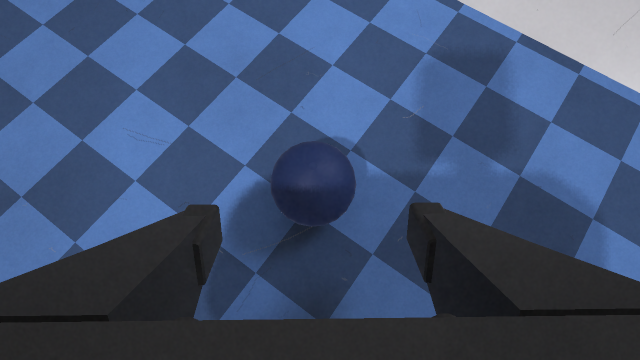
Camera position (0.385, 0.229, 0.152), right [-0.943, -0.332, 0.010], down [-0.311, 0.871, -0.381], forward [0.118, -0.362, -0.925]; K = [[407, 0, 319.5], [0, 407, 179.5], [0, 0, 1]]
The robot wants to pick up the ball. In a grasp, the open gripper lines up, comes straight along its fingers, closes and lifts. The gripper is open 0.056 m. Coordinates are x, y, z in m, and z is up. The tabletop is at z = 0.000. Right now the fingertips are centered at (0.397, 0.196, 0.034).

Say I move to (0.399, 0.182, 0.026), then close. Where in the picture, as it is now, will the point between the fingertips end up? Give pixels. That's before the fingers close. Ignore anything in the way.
(322, 188)

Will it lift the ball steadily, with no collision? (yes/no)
no

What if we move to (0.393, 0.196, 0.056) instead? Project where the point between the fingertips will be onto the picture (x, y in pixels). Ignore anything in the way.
(327, 201)

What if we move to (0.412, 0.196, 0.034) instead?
(266, 206)

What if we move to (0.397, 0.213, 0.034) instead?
(295, 274)
